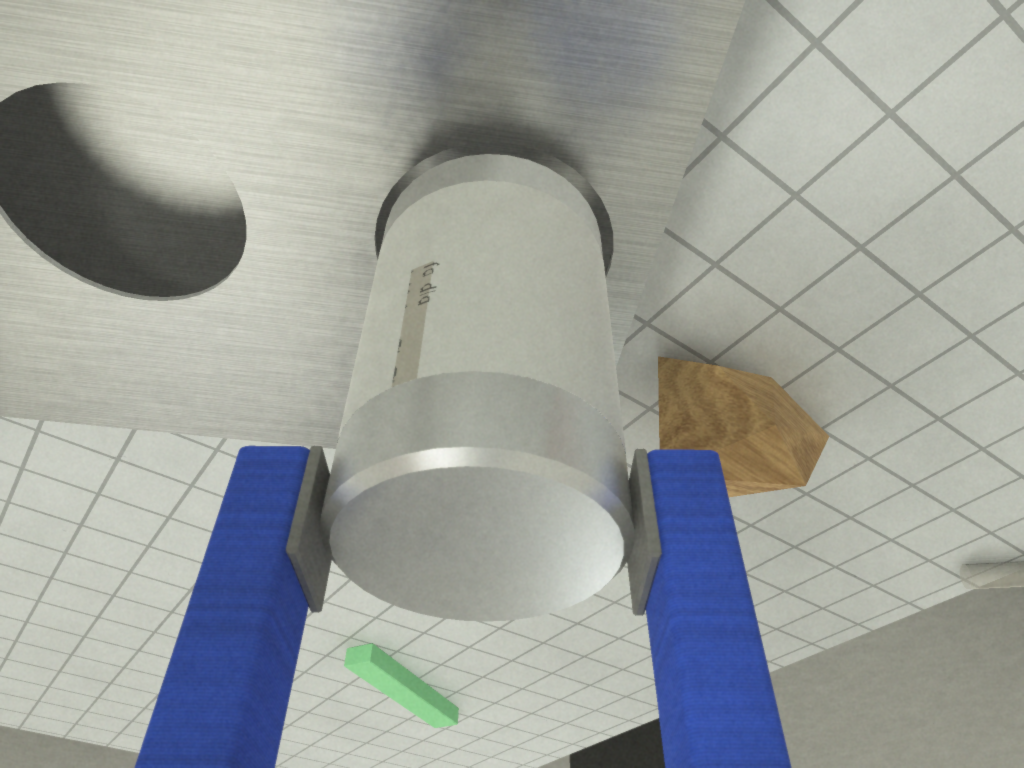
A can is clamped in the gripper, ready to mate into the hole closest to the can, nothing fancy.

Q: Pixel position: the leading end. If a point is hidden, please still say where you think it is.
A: (493, 247)
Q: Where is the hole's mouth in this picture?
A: (494, 252)
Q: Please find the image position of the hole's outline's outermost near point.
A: (499, 142)
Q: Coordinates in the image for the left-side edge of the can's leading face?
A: (394, 242)
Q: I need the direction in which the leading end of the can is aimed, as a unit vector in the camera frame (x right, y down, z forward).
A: [0.01, -0.73, 0.69]
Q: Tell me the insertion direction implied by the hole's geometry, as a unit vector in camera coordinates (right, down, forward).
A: [0.01, -0.73, 0.69]
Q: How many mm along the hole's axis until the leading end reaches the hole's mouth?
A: 7.3 mm
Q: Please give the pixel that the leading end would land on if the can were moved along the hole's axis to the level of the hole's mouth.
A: (493, 230)
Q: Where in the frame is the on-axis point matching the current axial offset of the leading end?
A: (493, 269)
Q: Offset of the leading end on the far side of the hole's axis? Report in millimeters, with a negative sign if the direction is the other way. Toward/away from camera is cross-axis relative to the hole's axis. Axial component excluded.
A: -6.8
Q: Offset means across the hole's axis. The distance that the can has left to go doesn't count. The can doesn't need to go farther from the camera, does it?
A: Yes, it does.
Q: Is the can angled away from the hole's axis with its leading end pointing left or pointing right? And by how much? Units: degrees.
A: 0°
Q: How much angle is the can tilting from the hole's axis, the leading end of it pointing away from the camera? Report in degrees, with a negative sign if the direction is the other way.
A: 0
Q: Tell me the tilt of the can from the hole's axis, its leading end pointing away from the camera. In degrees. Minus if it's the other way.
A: 0
